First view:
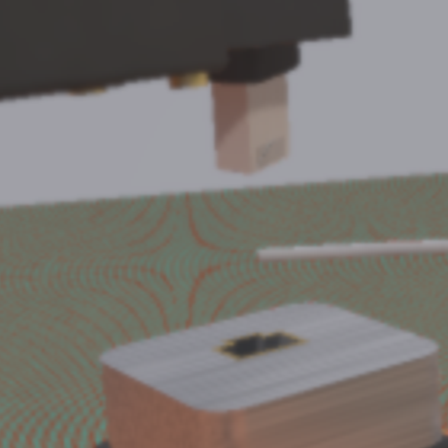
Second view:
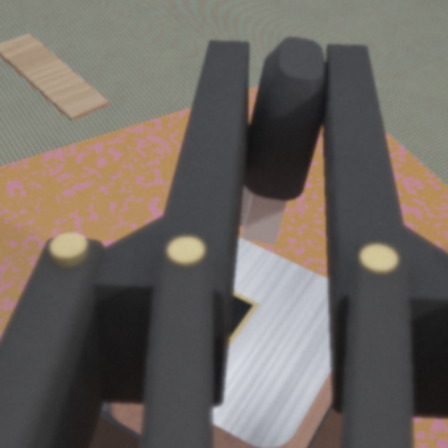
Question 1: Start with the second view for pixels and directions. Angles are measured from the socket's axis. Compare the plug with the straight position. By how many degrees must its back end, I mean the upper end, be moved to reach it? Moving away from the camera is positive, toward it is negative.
+4°
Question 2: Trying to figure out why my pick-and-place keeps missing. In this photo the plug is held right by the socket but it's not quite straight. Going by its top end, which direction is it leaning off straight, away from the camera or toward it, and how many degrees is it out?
Toward the camera, 4°
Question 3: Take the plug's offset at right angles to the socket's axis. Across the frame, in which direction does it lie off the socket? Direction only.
right
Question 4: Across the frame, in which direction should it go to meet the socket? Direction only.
left
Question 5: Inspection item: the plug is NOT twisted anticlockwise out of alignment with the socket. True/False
False
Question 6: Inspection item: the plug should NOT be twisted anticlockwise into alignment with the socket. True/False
True
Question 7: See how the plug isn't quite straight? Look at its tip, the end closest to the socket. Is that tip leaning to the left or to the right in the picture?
Left
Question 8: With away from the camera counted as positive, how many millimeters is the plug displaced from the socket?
-3.9 mm
